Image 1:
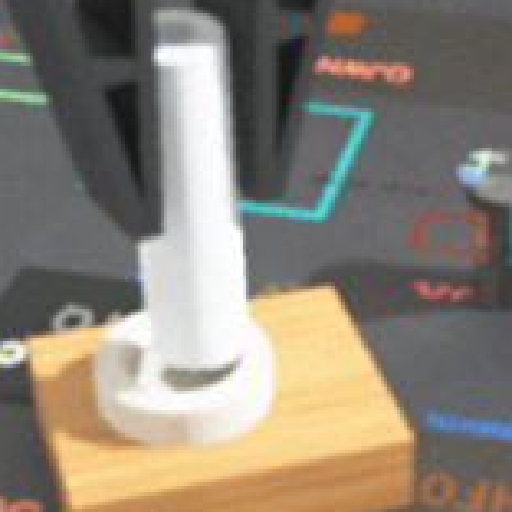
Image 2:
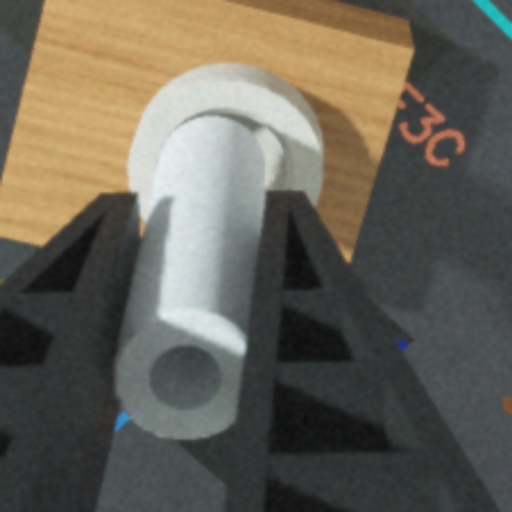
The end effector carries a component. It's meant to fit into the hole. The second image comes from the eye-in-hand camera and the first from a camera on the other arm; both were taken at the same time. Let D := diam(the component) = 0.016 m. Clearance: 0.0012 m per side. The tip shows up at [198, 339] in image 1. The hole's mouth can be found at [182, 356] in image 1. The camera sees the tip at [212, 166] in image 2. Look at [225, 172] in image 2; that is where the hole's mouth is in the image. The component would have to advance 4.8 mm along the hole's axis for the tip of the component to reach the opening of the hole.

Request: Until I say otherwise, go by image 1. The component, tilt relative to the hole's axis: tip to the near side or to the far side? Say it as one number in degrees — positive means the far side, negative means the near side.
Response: 1
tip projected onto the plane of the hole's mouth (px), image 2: [214, 153]
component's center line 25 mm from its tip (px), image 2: [202, 243]
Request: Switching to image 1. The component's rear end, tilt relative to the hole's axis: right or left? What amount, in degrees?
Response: 1° left
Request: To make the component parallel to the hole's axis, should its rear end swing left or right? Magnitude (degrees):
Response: 1° right
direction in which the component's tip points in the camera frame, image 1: [-0.02, 0.78, 0.62]
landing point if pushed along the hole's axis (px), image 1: [200, 362]
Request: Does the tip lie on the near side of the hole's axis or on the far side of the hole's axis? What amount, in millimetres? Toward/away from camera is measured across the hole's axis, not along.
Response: 2.1 mm to the near side
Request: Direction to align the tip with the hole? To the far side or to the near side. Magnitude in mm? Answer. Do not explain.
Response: 2.1 mm to the far side
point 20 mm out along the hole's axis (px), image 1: [175, 258]
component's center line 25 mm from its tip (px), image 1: [187, 215]
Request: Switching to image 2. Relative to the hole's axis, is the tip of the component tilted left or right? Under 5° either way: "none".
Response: none
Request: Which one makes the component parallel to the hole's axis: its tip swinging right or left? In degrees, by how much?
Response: 1° right
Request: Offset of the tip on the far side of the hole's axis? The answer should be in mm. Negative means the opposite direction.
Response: -2.8
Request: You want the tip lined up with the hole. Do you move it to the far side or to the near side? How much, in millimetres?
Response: 2.8 mm to the far side
